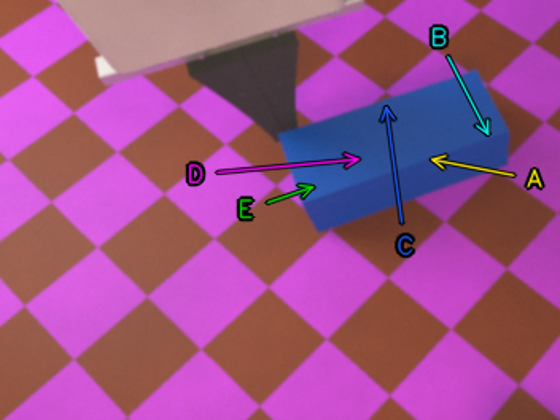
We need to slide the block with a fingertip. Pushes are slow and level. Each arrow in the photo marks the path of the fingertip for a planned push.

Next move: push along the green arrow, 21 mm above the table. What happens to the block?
It slides along with almost no turn.
